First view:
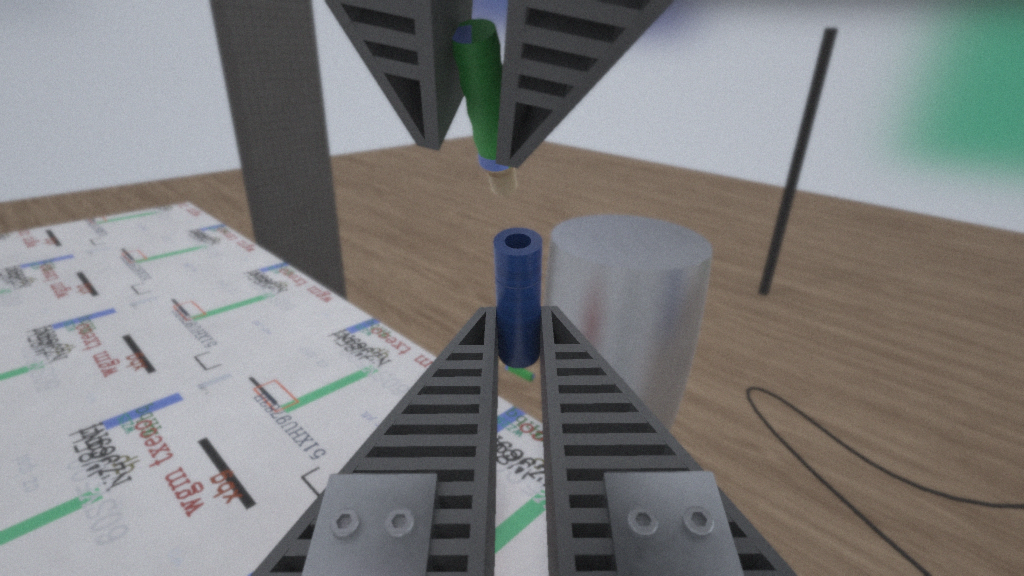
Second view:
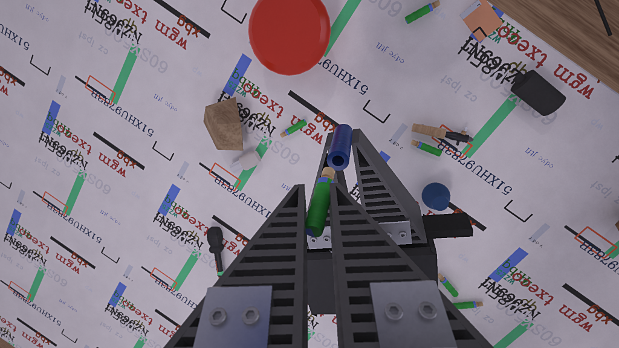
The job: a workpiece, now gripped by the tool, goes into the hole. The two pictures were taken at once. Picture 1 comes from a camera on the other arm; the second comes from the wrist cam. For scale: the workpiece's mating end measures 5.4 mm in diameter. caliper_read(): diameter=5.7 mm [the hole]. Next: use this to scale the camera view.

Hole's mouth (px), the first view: x=517, y=240
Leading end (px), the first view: x=504, y=186
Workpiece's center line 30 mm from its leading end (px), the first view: x=475, y=44
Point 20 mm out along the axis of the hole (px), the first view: x=516, y=153
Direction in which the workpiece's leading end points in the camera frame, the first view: [0.14, 0.58, 0.80]
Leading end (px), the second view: x=328, y=170
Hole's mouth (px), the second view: x=337, y=160
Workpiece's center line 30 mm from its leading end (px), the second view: x=314, y=226
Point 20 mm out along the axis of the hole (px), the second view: x=333, y=183
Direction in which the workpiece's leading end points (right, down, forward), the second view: [0.22, -0.70, 0.68]
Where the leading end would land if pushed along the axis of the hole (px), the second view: x=331, y=158
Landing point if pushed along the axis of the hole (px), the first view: x=505, y=236
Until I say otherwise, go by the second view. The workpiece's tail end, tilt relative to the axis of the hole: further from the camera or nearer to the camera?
Further
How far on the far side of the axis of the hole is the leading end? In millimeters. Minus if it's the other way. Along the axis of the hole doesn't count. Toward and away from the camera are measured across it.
-0.6
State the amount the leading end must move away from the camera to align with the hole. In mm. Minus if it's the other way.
0.6
